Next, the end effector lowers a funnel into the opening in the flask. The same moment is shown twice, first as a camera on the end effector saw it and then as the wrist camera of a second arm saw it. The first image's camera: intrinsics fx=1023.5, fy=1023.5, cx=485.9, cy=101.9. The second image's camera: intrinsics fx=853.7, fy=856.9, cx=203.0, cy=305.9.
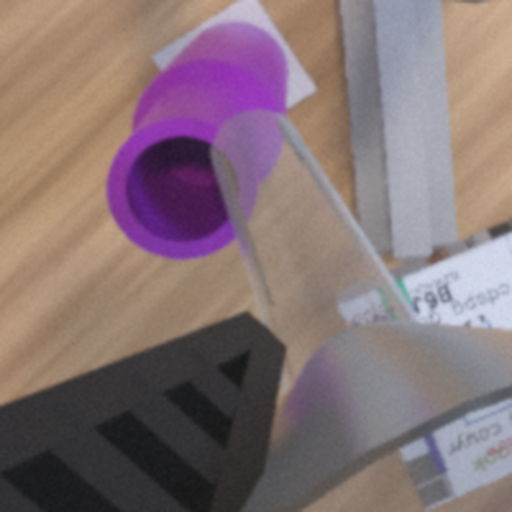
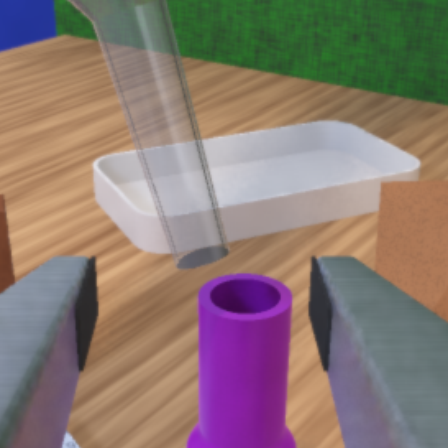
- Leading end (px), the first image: (255, 149)
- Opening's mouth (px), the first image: (182, 189)
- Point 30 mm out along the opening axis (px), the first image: (151, 258)
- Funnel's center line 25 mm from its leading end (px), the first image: (306, 257)
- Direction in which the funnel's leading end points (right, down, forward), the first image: [-0.39, -0.40, 0.83]
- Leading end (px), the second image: (202, 258)
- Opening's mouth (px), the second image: (245, 295)
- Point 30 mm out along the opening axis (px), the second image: (248, 157)
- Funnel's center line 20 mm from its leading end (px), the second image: (172, 155)
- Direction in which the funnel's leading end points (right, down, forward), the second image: [0.28, 0.91, 0.29]
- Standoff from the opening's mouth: 14 mm
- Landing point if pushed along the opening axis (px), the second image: (203, 320)
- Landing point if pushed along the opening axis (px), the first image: (260, 128)
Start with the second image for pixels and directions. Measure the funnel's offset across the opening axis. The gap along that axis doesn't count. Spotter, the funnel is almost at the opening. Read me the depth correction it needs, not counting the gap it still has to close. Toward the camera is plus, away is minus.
-10 mm
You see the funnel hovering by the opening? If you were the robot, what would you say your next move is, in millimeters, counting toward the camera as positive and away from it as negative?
-10 mm
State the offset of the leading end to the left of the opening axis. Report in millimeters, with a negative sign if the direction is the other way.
8
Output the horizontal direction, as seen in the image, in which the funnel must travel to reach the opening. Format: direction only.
right
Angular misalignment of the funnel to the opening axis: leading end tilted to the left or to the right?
Right
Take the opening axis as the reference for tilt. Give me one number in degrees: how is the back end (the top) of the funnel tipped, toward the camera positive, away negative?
-12°
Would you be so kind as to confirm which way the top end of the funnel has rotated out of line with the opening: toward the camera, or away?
Away
